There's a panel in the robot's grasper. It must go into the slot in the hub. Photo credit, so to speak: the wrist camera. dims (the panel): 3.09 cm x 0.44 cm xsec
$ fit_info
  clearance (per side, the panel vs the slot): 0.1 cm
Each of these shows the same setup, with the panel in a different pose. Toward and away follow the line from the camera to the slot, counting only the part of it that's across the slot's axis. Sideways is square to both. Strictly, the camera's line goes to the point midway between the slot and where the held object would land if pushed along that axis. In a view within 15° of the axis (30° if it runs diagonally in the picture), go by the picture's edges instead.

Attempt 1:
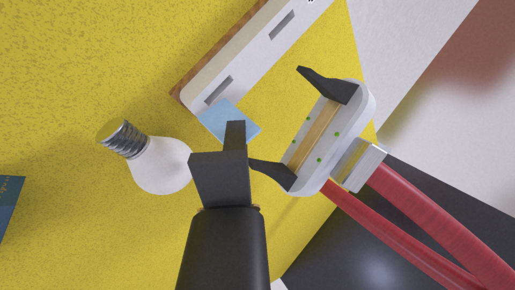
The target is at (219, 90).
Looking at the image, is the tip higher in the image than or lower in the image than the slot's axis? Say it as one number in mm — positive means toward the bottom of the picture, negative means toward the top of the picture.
16.9
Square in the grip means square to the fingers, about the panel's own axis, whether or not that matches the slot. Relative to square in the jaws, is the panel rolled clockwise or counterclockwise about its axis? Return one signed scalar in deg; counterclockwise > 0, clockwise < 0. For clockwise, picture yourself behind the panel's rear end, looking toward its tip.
19
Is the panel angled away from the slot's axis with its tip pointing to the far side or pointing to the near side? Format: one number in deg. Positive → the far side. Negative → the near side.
-20

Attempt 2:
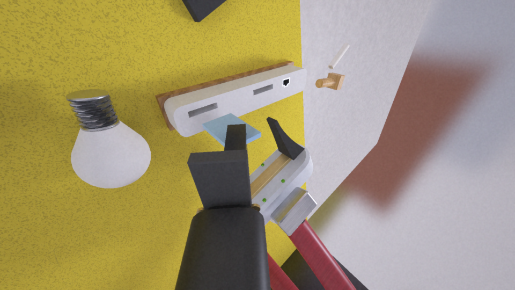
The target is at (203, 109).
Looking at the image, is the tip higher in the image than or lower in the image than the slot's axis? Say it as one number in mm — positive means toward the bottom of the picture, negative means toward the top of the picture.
0.0
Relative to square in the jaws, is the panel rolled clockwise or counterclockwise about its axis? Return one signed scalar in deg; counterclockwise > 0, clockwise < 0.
0
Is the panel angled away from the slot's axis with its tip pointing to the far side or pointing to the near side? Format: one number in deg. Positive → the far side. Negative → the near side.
0
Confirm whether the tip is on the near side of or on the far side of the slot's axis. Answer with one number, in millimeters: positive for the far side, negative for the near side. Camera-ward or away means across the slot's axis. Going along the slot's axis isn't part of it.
0.0

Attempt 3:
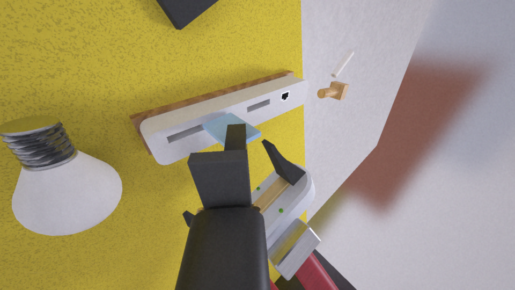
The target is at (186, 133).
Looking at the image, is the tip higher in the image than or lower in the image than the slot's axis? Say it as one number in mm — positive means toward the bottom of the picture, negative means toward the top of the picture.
-27.7
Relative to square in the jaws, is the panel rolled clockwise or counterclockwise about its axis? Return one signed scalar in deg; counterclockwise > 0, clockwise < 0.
2
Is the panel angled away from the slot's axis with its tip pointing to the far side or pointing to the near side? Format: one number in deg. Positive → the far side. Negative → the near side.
0
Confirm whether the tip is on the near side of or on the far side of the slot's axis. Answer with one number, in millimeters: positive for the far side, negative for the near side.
12.4

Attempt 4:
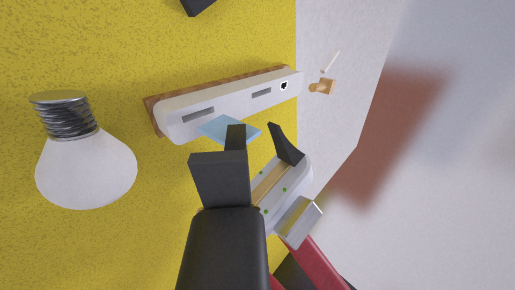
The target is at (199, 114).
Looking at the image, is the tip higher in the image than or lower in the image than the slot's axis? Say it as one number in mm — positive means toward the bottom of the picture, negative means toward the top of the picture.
0.2
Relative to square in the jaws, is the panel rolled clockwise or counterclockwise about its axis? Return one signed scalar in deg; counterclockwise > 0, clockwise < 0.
0
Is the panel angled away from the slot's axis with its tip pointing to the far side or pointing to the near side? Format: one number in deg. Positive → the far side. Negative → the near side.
-5
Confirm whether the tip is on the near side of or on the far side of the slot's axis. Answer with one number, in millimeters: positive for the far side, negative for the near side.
6.3

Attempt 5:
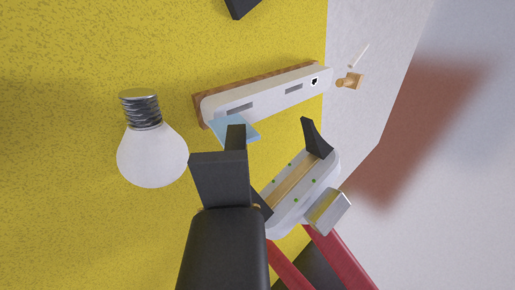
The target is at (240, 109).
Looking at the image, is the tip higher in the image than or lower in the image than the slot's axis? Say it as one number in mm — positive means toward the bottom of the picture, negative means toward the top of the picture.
17.1
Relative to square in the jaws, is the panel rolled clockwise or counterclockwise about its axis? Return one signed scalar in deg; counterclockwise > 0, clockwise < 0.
0
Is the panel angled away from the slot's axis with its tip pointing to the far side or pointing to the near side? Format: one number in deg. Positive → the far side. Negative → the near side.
9
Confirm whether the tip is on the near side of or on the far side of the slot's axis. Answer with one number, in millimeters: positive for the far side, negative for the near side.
-15.1

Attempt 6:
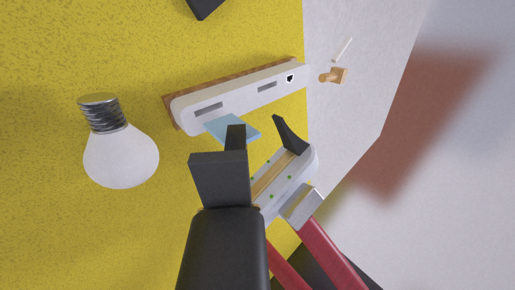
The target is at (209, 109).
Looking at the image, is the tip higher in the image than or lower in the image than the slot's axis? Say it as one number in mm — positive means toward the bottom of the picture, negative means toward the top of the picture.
3.9
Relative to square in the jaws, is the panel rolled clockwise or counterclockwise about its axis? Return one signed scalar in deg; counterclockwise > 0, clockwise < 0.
0
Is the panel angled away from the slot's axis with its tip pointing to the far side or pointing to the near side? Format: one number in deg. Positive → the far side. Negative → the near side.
1
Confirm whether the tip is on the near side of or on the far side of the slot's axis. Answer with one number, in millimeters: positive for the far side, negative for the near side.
-3.2

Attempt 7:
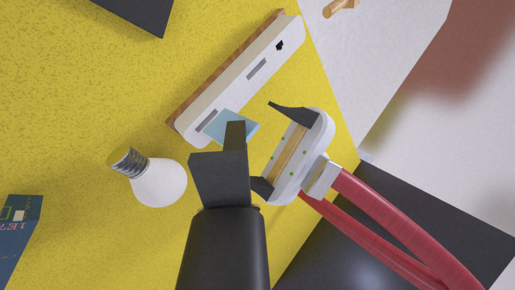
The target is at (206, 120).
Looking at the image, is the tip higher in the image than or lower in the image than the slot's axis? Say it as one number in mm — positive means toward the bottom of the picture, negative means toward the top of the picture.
-4.9
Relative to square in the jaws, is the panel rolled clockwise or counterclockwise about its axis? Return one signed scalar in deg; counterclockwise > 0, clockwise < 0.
25
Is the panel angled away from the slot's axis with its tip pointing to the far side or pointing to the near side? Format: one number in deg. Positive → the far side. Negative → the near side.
-1
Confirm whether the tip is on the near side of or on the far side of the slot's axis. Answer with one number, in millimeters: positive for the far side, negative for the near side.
-14.5

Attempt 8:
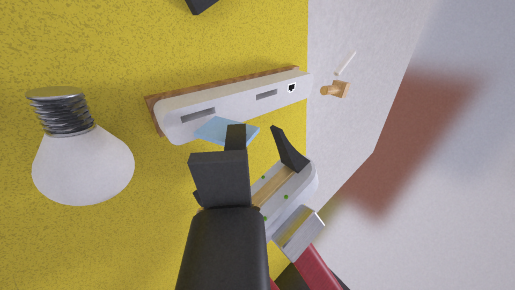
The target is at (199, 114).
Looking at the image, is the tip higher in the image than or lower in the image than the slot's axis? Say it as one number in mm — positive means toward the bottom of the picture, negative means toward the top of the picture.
3.8
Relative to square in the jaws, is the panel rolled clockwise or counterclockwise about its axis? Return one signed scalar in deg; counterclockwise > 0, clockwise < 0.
0
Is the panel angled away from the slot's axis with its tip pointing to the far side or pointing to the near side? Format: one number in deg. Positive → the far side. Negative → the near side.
-15
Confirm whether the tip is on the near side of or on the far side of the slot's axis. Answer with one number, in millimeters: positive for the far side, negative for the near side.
4.8
